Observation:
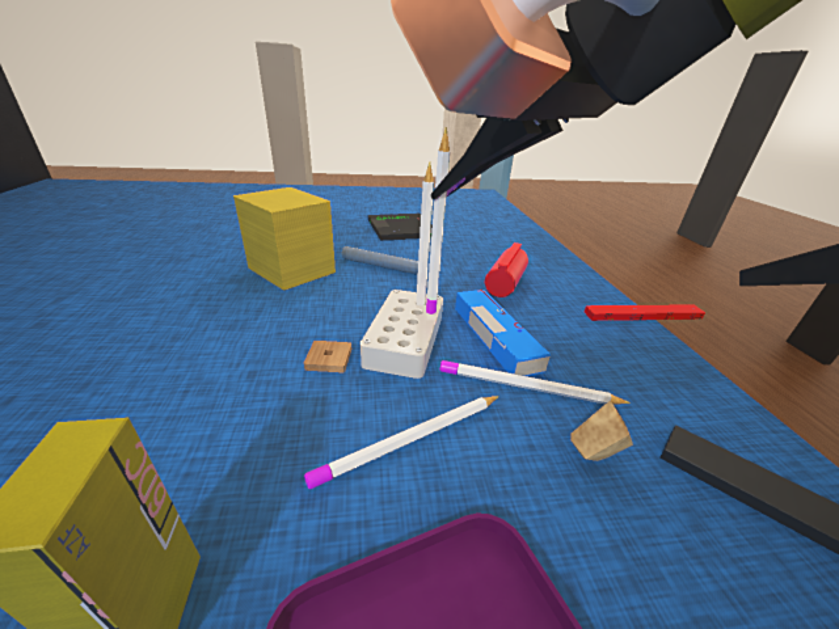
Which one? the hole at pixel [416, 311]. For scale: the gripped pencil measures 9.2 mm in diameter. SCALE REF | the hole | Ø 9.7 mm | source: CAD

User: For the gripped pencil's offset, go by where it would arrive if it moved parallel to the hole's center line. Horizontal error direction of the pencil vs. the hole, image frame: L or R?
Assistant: R
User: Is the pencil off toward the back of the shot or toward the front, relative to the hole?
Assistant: Toward the front
